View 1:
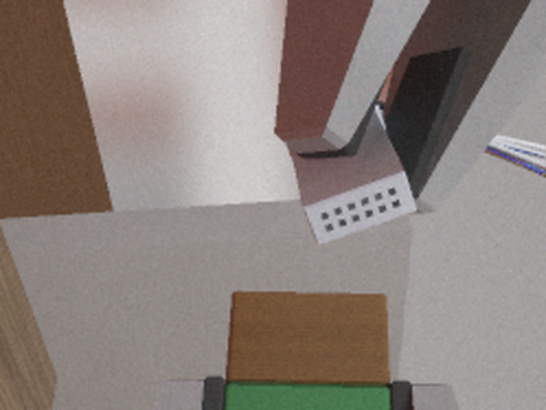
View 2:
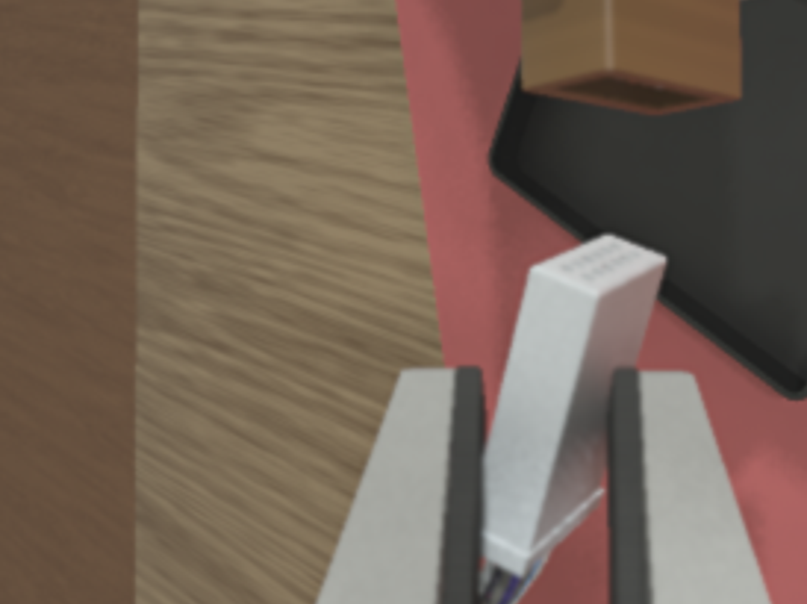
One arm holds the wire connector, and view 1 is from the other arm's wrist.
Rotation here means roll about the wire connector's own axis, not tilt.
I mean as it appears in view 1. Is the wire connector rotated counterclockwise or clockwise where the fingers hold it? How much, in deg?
Clockwise, 28°
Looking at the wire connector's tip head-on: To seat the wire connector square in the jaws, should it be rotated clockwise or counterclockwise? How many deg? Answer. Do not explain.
Counterclockwise, 28°
